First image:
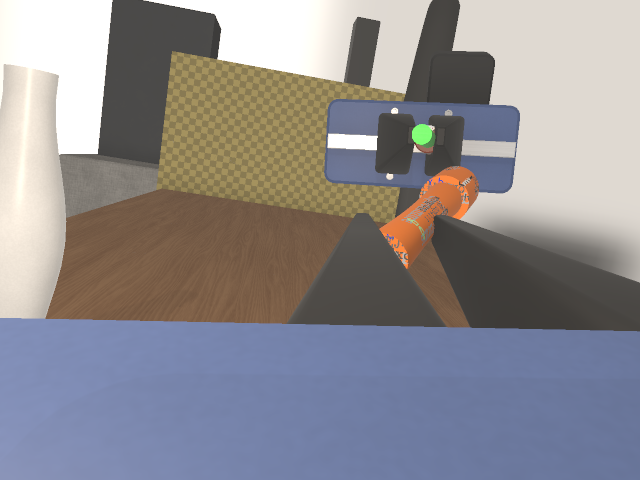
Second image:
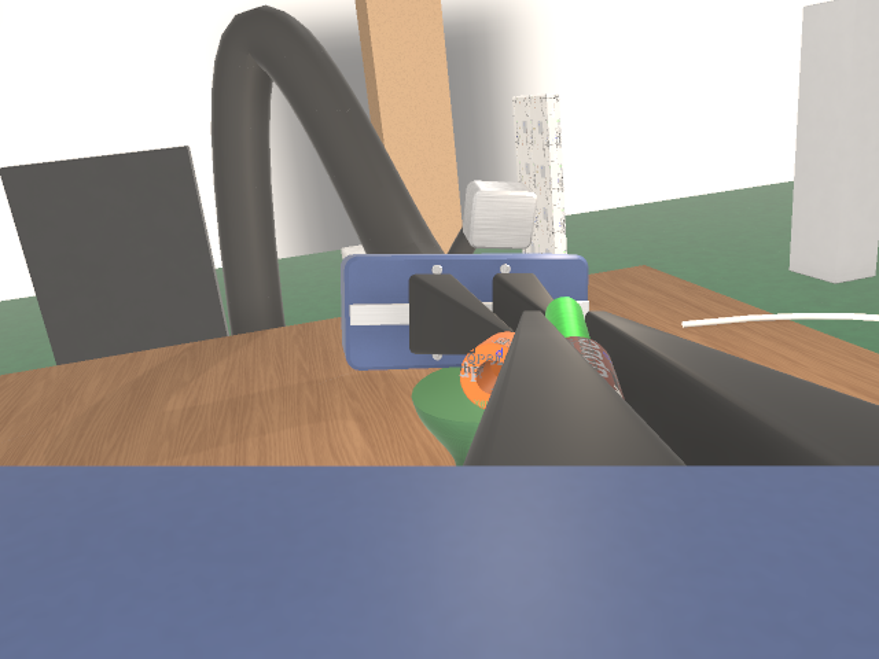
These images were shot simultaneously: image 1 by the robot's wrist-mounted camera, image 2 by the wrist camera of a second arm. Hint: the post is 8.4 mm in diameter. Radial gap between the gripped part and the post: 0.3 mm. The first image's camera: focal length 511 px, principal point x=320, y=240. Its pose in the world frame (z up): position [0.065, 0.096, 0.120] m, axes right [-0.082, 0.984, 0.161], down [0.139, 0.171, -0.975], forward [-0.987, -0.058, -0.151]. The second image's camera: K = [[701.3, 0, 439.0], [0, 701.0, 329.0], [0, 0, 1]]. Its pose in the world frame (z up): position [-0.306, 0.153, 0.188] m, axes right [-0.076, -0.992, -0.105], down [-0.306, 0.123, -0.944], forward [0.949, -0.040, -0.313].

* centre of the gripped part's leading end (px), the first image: x=456, y=188
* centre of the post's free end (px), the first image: x=421, y=134
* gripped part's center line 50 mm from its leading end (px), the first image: x=424, y=218
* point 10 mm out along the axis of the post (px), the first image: x=419, y=132
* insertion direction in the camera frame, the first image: [0.27, -0.13, 0.95]
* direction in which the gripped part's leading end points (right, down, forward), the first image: [0.43, -0.27, 0.86]
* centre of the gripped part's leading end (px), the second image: x=492, y=377
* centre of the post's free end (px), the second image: x=563, y=314
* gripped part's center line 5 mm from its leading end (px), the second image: x=496, y=373
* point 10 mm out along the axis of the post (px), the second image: x=561, y=303
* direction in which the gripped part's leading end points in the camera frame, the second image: [-0.27, 0.13, -0.95]
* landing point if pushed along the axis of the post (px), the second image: x=490, y=397
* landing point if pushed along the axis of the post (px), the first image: x=456, y=187

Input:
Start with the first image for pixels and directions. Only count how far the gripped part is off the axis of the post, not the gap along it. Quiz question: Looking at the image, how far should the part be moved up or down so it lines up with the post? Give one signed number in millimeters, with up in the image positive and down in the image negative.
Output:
+22.0 mm

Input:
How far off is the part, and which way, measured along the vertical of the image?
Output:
22.0 mm toward the bottom

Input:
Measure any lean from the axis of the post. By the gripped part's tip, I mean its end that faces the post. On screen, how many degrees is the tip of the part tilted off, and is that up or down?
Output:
9°, up

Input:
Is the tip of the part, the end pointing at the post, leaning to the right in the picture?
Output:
Yes

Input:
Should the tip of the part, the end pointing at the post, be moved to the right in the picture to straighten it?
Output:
No

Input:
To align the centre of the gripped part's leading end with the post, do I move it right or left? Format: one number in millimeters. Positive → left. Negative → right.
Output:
14.9

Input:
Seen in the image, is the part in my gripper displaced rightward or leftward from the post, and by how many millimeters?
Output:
Rightward, 14.9 mm
